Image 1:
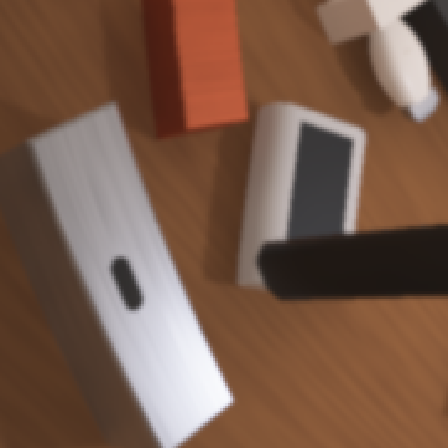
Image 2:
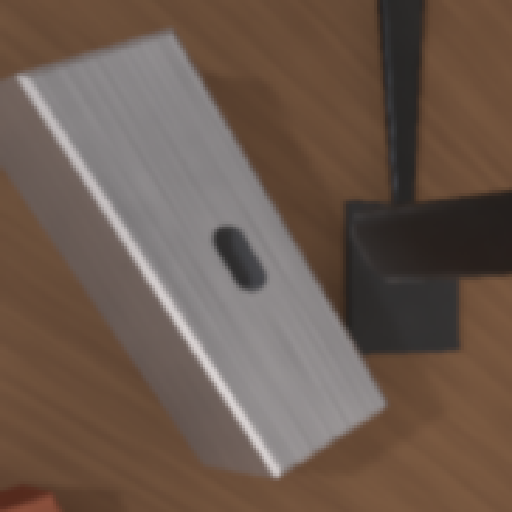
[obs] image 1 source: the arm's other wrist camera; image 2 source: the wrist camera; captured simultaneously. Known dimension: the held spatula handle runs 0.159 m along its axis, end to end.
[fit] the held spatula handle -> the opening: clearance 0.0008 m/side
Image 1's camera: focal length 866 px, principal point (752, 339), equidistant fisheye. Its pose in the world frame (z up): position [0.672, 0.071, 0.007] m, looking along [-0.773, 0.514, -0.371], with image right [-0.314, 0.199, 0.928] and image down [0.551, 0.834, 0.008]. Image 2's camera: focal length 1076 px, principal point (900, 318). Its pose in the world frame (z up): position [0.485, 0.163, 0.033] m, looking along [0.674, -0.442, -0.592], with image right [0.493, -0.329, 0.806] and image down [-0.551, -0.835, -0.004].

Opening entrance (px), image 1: (127, 283)
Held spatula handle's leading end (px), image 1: (264, 272)
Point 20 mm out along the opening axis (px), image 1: (162, 280)
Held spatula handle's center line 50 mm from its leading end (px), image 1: (430, 261)
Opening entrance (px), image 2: (239, 258)
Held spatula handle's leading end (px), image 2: (367, 247)
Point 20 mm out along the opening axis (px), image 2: (285, 255)
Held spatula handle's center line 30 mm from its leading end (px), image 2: (466, 238)
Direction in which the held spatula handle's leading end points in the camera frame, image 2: [-0.80, 0.01, 0.59]
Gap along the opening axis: 59.4 mm
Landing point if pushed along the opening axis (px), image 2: (217, 259)
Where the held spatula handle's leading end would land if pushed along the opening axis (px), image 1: (140, 282)
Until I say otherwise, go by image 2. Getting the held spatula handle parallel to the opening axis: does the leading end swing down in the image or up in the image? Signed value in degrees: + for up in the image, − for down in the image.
0
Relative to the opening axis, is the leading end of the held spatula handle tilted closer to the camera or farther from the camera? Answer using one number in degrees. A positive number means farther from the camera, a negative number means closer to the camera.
0
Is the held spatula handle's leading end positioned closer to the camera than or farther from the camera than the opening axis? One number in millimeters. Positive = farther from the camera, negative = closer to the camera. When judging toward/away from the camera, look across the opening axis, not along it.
-4.2
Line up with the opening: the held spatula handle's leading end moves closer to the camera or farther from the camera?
Farther
